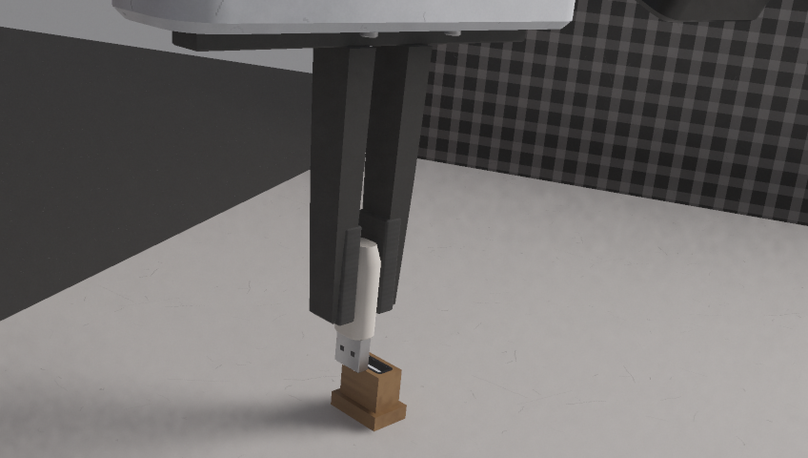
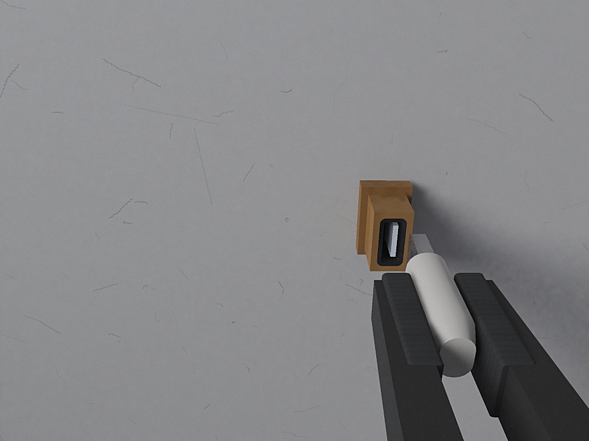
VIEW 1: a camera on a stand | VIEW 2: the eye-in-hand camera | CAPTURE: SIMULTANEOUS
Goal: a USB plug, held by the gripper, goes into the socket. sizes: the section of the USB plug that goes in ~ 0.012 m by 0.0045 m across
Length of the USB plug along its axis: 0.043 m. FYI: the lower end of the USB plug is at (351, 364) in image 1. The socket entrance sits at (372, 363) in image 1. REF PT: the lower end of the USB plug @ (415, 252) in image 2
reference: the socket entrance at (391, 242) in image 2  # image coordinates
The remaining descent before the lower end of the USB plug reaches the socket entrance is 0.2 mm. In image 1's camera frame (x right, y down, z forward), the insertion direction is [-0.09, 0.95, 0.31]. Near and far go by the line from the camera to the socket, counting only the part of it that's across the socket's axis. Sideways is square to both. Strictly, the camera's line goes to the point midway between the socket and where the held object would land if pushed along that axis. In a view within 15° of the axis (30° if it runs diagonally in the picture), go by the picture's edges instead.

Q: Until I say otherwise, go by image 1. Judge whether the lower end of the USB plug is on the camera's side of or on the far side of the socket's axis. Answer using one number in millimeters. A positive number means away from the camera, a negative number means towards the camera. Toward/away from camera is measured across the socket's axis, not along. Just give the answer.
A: -2.5

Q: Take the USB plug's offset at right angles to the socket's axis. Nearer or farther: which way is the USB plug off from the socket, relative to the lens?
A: Nearer

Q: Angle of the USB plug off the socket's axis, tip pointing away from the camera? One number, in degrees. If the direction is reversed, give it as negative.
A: 0

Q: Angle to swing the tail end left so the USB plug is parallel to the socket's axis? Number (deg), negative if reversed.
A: 0

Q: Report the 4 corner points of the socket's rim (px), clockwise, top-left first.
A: (354, 358), (365, 354), (389, 368), (379, 372)

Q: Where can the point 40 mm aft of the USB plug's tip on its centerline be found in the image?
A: (361, 252)

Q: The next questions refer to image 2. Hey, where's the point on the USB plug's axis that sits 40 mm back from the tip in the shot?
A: (452, 347)

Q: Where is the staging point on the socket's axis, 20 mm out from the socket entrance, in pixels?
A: (405, 282)

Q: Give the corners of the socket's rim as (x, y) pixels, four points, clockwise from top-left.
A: (384, 222), (402, 222), (398, 262), (380, 262)

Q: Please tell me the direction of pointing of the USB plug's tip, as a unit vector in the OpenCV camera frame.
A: [0.01, -0.44, 0.90]

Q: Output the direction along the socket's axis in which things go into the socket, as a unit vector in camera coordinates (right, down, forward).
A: [0.00, -0.44, 0.90]

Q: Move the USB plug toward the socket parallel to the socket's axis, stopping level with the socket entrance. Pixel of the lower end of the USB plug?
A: (415, 252)

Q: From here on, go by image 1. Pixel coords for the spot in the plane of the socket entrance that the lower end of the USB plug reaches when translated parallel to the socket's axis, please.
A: (351, 365)
